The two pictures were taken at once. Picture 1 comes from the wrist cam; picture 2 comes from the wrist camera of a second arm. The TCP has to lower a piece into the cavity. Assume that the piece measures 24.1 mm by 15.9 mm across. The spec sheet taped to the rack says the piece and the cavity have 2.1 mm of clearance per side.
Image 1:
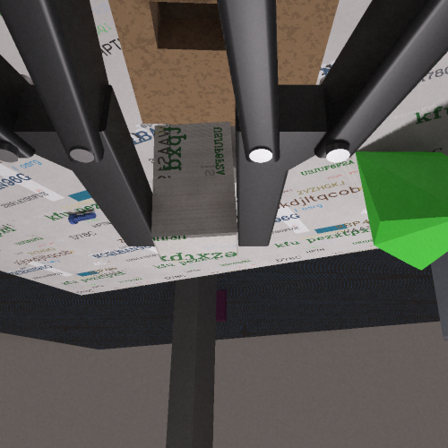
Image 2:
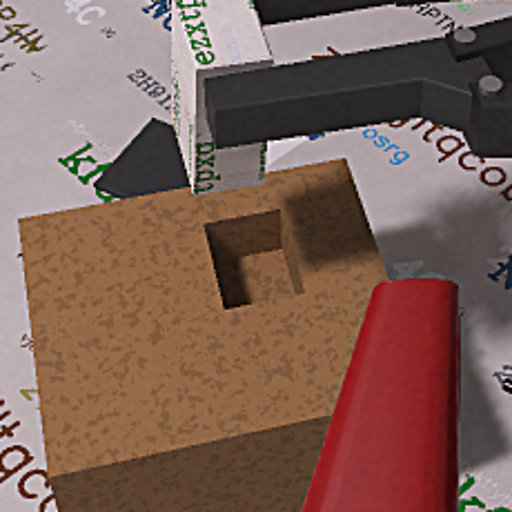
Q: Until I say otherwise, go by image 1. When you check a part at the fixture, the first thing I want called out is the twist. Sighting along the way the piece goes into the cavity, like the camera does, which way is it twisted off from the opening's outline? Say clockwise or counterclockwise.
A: counterclockwise
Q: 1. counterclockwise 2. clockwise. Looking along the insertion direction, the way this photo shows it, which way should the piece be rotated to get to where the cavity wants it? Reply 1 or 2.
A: 2
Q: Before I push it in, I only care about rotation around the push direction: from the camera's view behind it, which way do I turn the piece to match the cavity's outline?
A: Clockwise
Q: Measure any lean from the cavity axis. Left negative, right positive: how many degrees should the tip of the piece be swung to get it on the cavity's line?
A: 3°
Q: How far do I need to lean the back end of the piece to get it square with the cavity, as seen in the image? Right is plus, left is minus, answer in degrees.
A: -3°
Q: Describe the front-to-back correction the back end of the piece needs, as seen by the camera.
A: Leaning away from the camera
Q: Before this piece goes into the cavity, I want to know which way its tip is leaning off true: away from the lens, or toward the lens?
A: Away from the lens
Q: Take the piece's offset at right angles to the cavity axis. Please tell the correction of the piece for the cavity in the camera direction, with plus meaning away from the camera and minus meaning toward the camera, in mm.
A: -7 mm
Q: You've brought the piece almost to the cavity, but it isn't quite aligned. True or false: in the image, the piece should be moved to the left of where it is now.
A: True
